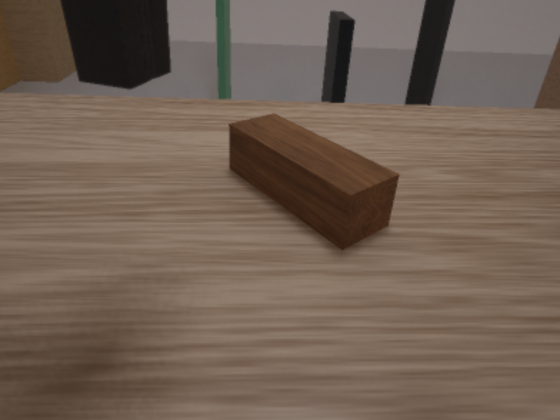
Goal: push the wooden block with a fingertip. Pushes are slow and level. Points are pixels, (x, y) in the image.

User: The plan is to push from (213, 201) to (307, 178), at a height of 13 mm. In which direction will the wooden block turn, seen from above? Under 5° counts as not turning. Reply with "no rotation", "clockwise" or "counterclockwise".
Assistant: no rotation
